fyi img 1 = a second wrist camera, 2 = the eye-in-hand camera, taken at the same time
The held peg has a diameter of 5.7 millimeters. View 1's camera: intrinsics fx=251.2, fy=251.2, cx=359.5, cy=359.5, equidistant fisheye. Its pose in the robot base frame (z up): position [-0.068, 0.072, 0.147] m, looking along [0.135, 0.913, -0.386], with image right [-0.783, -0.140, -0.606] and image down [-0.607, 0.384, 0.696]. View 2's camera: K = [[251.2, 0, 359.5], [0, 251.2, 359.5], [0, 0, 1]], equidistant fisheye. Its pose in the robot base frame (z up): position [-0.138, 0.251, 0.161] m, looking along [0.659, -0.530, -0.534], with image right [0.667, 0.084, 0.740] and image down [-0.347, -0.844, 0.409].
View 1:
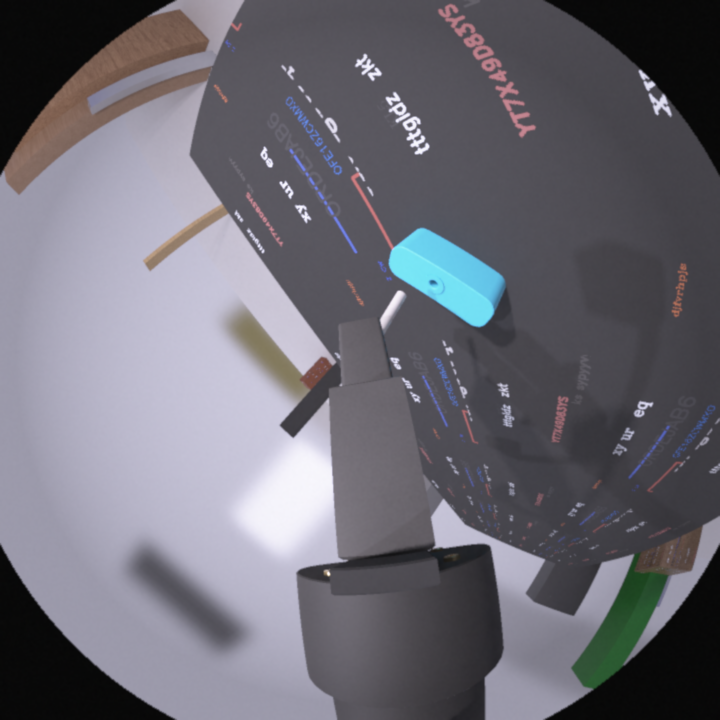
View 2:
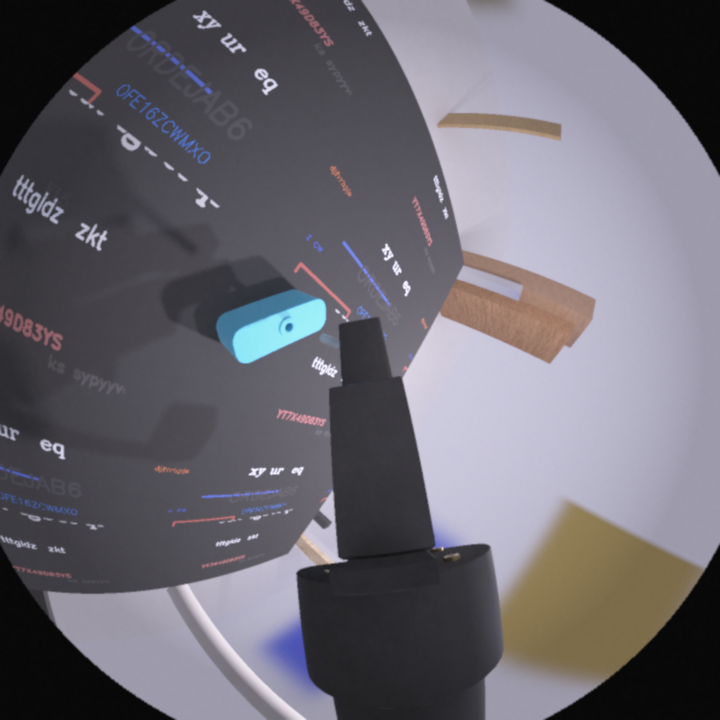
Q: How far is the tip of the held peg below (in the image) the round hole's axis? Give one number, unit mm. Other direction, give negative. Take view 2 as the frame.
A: -4.8

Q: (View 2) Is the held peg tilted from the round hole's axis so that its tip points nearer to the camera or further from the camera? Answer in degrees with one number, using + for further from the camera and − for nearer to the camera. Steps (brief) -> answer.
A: Tip at [323, 338]
10 mm back along its center line: [332, 341]
If it were straight, that would be at [334, 344]
The difference has a component of 2.5 px nearer to the camera
At about 1.06 px/mm, that's 2.5 / 1.06 = 2.4 mm
Its tail end leans asin(2.4 / 10) = 14° that way, so its tip points further from the camera
Answer: 14

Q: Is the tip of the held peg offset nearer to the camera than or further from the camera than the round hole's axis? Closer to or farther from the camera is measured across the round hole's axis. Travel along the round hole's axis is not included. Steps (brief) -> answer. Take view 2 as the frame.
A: View 2: tip at [323, 338], round hole at [289, 327]
View 1: tip at [401, 294], round hole at [433, 284]
Let g be the gap along the axis, d the offset away from view 2's camera, and s the offset downward in view 2
s ≈ -4.8 mm
In view 2 it looks 21.9 mm out along the axis: 0.64 g + 0.77 d + 0.02 s = 21.9
In view 1 it looks 15.6 mm out along the axis: 0.69 g - 0.4 d - 0.61 s = 15.6
Solving: g = 23.6 mm, d = 9.0 mm
Answer: further

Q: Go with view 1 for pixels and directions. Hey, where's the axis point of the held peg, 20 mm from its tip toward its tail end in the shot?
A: [384, 322]

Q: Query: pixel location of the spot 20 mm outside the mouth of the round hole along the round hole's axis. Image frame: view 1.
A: [418, 302]

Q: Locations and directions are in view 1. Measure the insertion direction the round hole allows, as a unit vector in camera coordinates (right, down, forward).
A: [0.61, -0.70, 0.39]

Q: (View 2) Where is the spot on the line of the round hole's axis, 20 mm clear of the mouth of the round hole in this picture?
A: [307, 337]

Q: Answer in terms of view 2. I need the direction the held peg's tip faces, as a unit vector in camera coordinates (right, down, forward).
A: [-0.64, -0.28, 0.71]

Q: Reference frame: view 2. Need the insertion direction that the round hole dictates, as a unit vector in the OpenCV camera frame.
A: [-0.74, -0.41, 0.53]

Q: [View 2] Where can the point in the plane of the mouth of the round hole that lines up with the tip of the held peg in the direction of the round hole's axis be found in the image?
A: [301, 325]

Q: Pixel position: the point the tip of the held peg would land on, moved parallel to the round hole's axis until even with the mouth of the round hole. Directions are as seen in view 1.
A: [421, 273]
